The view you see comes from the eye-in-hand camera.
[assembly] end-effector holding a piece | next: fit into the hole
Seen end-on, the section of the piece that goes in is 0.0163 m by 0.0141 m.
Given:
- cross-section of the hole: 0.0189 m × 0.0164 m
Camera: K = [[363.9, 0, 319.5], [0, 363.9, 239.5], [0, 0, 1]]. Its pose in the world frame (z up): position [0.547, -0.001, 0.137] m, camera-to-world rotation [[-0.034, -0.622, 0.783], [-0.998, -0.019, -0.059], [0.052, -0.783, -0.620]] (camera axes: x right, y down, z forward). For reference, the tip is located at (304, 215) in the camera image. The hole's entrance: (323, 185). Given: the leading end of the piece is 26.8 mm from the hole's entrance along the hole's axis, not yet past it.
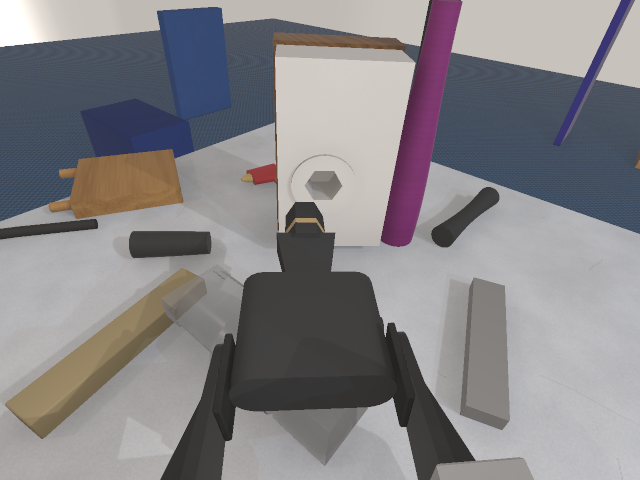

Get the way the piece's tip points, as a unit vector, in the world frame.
[1.00, 0.03, 0.00]

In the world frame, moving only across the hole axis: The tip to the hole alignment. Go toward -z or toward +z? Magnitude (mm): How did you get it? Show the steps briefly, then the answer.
Move to the right ≈ 10.2 mm, along [0.03, -0.99, 0.13]
Move further from the camera ≈ 2.2 mm, along [0.00, -0.13, -0.99]
z: 10.2 × 0.13 + 2.2 × -0.99 = -0.9 mm
So: -z, 0.9 mm

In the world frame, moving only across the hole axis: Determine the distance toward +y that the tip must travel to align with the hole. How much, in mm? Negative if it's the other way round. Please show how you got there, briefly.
Move to the right ≈ 10.2 mm, along [0.03, -0.99, 0.13]
Move further from the camera ≈ 2.2 mm, along [0.00, -0.13, -0.99]
y: 10.2 × -0.99 + 2.2 × -0.13 = -10.4 mm
So: -10.4

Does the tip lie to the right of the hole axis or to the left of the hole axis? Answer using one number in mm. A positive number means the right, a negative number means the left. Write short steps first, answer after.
Tip at (304, 215), hole at (323, 185)
Gap along the axis ≈ 26.8 mm
Pushed straight in, it lands at (302, 184)
Its miss has a component of 20.8 px to the left
Scale that way ≈ 2.03 px/mm
Offset = 20.8 / 2.03 = 10.2 mm
So: -10.2

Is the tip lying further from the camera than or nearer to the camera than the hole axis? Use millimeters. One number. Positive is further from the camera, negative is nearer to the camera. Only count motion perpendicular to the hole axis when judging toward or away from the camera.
-2.2

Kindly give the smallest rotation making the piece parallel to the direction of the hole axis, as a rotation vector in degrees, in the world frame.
[0, 0, 0]

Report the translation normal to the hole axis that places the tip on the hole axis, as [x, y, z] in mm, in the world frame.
[0.3, -10.4, -0.8]

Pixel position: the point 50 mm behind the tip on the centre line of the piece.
(309, 302)

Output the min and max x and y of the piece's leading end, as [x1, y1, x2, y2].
[287, 201, 321, 227]

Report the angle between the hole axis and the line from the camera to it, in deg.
30°

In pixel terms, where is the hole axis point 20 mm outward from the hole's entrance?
(326, 208)

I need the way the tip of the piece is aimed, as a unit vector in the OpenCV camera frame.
[-0.07, -0.62, 0.78]

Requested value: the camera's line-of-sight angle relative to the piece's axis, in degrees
35°

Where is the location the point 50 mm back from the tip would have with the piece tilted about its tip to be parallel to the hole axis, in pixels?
(309, 302)

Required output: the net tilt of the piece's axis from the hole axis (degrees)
0°
